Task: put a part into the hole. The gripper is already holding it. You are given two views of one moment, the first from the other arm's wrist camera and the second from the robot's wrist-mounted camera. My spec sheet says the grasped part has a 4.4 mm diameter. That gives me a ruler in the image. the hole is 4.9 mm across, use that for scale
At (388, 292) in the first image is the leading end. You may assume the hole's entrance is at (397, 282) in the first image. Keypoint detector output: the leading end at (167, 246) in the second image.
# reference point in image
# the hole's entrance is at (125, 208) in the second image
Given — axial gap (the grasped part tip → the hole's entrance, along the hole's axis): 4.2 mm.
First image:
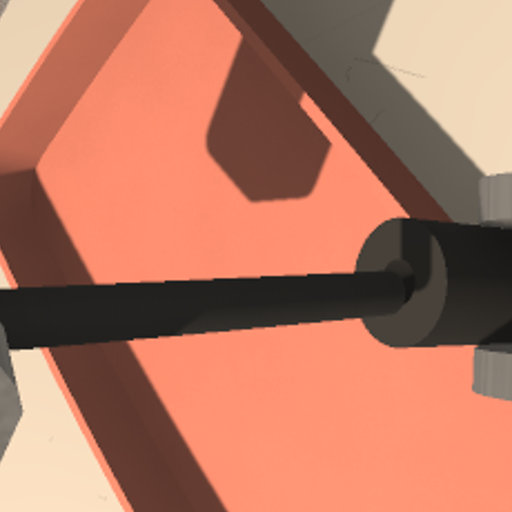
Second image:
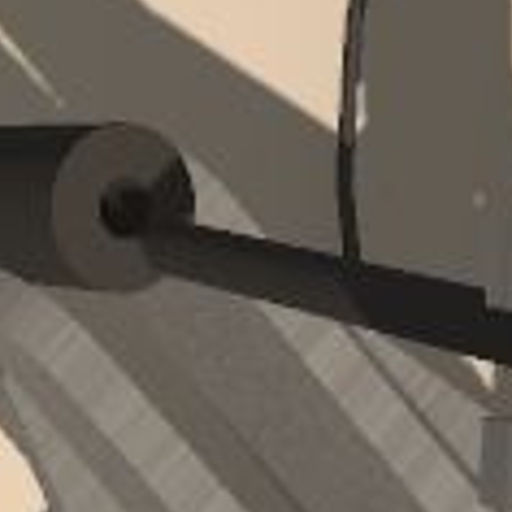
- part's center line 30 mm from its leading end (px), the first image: (124, 311)
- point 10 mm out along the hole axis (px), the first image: (324, 280)
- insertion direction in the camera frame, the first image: [0.74, 0.04, 0.67]
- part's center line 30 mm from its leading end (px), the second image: (431, 311)
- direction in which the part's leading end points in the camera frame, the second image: [-0.61, -0.19, 0.77]
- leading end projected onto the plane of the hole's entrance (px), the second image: (136, 244)
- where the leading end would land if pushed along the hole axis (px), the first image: (417, 293)
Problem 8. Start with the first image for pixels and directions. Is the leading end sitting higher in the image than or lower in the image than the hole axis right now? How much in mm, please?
lower, 1.1 mm
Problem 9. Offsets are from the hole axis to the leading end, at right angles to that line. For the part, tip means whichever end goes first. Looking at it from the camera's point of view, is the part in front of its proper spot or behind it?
front
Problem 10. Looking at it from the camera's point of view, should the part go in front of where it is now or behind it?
behind
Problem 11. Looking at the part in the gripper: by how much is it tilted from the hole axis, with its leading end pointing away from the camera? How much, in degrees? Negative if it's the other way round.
3.9
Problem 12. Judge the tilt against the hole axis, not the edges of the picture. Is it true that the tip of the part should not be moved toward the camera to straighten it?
No
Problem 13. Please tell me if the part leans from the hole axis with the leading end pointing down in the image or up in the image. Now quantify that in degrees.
up, 3.6 degrees
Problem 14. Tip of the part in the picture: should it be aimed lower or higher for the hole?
lower
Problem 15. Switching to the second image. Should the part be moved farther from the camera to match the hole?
No
